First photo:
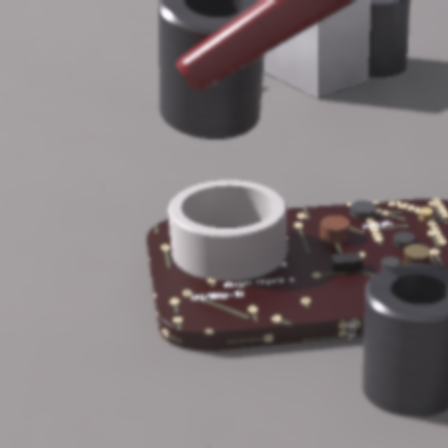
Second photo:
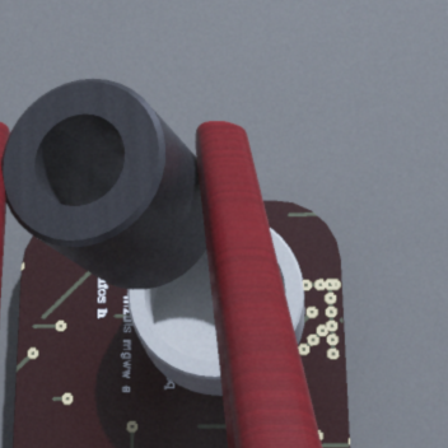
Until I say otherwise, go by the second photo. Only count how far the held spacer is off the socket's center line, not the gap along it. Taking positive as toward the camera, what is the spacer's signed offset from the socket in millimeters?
-6 mm
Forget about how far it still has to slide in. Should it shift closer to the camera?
Yes
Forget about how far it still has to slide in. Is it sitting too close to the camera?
No
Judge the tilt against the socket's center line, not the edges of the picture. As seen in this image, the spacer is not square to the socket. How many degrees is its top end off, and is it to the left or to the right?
11.6 degrees, to the left
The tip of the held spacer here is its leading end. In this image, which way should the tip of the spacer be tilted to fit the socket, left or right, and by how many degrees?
Left, 11.6 degrees
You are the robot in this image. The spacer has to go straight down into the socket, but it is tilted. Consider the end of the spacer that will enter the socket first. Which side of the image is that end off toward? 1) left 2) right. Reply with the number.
2
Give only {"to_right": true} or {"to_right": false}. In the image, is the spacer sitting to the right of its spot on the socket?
{"to_right": false}
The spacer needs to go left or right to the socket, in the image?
Right
